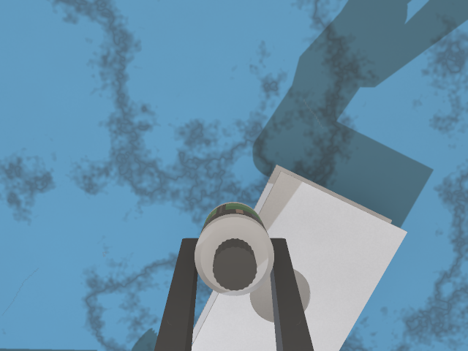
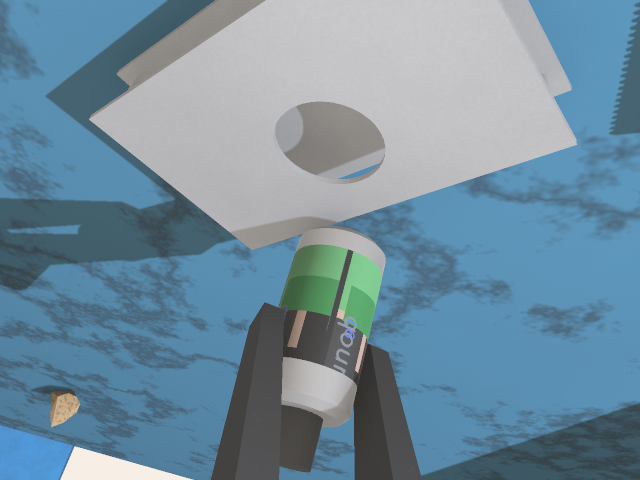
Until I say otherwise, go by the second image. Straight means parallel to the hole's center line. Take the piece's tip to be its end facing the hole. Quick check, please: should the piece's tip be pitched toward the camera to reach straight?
No
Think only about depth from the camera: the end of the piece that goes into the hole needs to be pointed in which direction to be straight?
Away from the camera
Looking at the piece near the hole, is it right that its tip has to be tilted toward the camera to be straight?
No
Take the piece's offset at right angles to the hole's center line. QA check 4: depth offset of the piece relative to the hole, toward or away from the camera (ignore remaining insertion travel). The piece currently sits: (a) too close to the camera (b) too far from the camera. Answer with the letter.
b
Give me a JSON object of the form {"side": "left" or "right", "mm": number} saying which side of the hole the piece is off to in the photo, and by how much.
{"side": "right", "mm": 9}
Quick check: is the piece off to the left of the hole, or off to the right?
It's off to the right.
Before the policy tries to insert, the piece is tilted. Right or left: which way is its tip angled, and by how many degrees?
Right, 3 degrees
